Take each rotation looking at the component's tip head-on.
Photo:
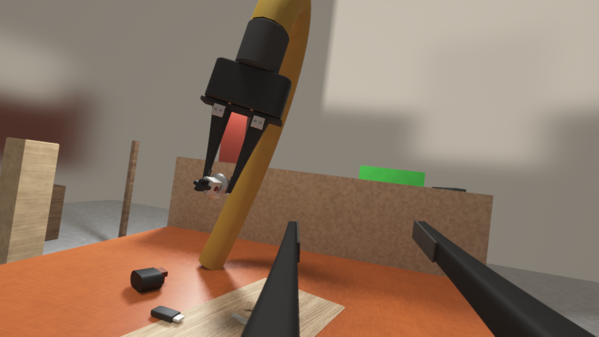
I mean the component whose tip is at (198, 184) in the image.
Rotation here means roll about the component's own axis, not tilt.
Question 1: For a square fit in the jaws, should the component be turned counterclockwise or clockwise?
Counterclockwise
